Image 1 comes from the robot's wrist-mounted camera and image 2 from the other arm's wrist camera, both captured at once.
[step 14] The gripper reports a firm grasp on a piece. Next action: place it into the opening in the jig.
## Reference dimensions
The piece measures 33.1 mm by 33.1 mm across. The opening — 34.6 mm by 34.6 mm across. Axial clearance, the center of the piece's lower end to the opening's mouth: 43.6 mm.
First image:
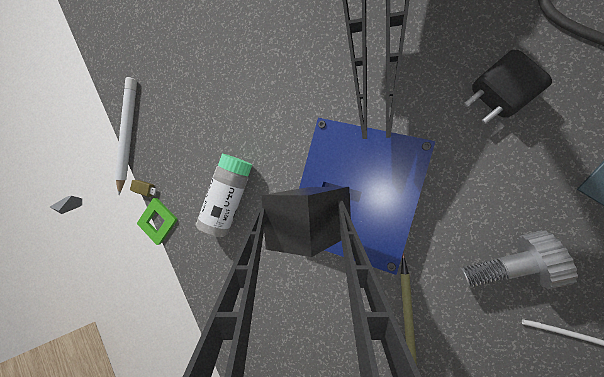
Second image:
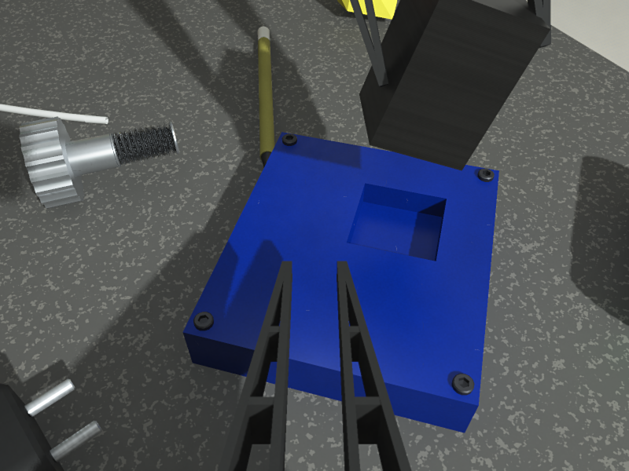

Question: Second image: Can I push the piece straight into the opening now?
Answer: Not yet. Swing the piece's tail end 17° left and 11° to the near side, pivoting on its tip. Turn it 16° clockwise, as seen from its tail end. Shift the piece 2 mm right and 1 mm to the near side. Then guide it straight in.
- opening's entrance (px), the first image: [336, 205]
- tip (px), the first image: [329, 209]
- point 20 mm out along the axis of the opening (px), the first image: [332, 206]
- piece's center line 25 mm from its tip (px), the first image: [309, 216]
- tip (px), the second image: [408, 130]
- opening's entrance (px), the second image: [398, 219]
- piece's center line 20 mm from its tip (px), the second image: [435, 79]
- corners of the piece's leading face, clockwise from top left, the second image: [359, 94], [441, 118], [461, 170], [369, 145]
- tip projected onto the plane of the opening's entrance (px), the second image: [394, 217]
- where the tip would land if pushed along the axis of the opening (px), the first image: [338, 207]
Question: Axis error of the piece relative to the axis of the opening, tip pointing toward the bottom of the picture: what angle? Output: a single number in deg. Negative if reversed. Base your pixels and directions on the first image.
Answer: -7
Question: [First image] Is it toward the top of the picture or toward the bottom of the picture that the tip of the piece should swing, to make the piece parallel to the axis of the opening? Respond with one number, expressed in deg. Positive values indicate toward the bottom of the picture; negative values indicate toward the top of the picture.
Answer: 7
